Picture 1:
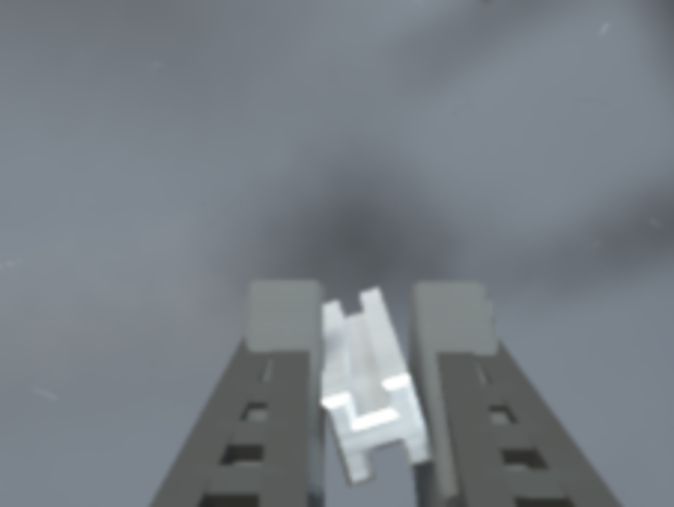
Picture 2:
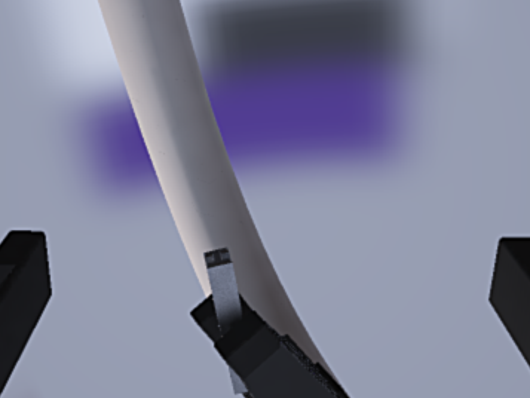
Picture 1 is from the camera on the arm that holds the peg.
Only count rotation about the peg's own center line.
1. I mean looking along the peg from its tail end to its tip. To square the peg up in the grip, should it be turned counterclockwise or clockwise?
clockwise
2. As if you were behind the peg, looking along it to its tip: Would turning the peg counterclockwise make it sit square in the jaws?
no
